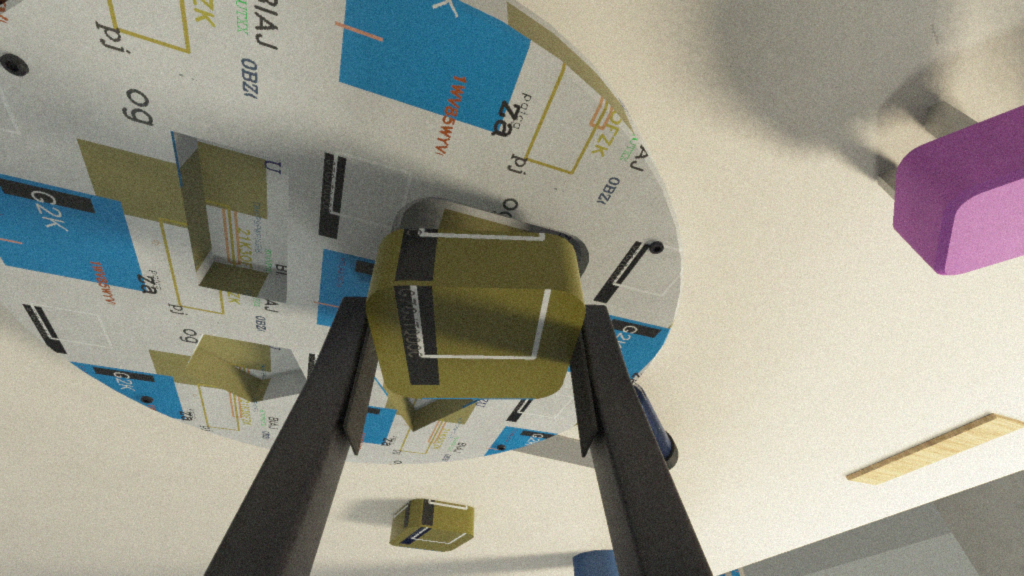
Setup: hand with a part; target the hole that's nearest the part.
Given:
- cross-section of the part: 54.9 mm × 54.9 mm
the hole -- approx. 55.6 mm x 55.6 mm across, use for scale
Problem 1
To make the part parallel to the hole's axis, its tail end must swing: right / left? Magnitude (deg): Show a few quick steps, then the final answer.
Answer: Leading end at (477, 297)
20 mm back along its center line: (476, 352)
If it were straight, that would be at (475, 350)
The difference has a component of 0.7 px right
At about 3.59 px/mm, that's 0.7 / 3.59 = 0.2 mm
Its tail end leans asin(0.2 / 20) = 1° that way, so its leading end points left
=> left, 1 deg

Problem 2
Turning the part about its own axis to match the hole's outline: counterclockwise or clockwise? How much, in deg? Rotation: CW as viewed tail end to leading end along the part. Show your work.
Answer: Across its leading end, its midline runs from (386, 295) to (565, 299)
Matched to the hole, that would run from (387, 278) to (558, 314)
So it's rolled about 16° counterclockwise
=> clockwise, 16 deg

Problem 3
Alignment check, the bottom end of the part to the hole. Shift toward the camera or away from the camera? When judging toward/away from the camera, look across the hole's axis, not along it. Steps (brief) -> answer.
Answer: Leading end at (477, 297), hole at (477, 286)
Gap along the axis ≈ 6.6 mm
Pushed straight in, it lands at (477, 282)
Its miss has a component of 4.3 px toward the camera
Scale that way ≈ 2.18 px/mm
Offset = 4.3 / 2.18 = 2.0 mm
=> away

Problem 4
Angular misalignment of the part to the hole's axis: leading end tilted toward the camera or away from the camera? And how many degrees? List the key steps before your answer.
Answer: If it were straight, the part would be seen about 47° from end-on
It's seen about 50° from end-on
Its tail end leans 50 - 47 = 3° away from the camera, so its leading end points toward the camera
=> toward, 3 deg

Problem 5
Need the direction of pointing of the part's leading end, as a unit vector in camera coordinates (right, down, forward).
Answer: [-0.03, -0.75, 0.66]
